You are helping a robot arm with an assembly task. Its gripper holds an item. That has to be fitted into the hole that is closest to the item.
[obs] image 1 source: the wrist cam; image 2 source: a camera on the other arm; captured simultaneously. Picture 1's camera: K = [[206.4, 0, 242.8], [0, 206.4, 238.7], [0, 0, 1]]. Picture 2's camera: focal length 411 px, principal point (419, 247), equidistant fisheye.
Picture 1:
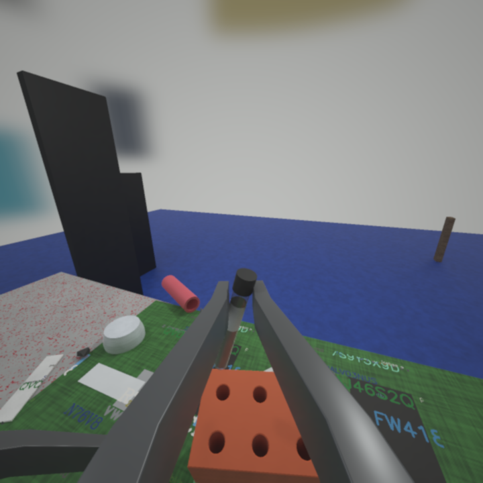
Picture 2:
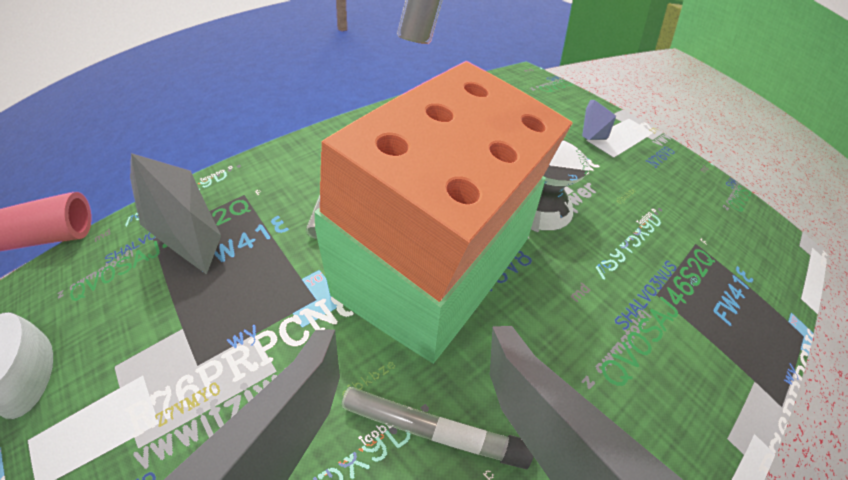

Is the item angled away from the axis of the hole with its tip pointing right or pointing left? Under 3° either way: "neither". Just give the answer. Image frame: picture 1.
left
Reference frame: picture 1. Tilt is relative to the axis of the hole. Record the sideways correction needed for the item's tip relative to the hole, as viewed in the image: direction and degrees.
Right, 16°
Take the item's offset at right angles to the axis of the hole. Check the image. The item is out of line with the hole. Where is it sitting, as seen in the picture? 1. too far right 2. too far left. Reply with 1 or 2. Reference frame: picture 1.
1
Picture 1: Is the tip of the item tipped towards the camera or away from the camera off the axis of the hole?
towards
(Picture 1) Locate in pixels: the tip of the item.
(220, 363)
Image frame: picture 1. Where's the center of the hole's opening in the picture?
(222, 392)
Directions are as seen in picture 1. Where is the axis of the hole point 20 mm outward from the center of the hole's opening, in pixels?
(221, 380)
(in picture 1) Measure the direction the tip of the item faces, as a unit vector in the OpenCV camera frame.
[-0.24, 0.88, 0.41]
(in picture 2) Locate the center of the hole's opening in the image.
(392, 143)
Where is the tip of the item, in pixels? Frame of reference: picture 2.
(413, 39)
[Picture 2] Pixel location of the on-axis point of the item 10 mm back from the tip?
(421, 10)
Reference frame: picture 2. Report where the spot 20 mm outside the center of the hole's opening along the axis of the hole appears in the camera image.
(401, 101)
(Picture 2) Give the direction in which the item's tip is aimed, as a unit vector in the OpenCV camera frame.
[-0.25, 0.77, 0.59]
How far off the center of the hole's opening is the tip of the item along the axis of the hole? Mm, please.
43.8 mm
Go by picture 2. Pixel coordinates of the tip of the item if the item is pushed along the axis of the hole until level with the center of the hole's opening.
(391, 141)
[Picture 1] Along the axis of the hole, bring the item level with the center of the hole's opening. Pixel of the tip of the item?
(223, 390)
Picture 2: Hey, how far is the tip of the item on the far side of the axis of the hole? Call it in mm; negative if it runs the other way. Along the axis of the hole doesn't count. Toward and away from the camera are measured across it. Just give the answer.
1.3
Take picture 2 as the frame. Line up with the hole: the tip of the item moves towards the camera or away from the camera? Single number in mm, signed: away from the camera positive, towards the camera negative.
-1.3
